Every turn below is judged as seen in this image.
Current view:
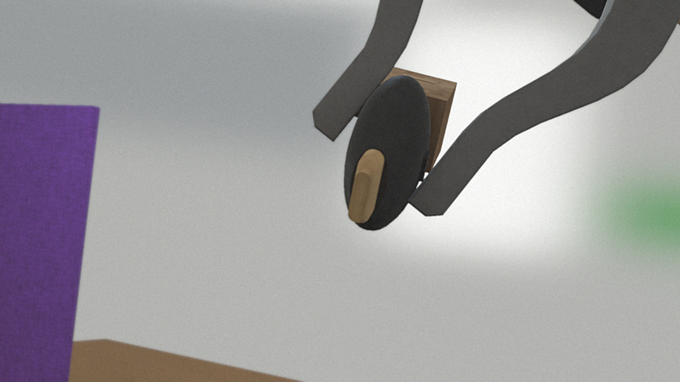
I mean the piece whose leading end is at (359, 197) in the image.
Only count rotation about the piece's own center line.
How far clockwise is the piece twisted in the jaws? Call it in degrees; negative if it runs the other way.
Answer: -26.1

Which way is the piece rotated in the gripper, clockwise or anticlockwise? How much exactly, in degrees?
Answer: anticlockwise, 26.1 deg
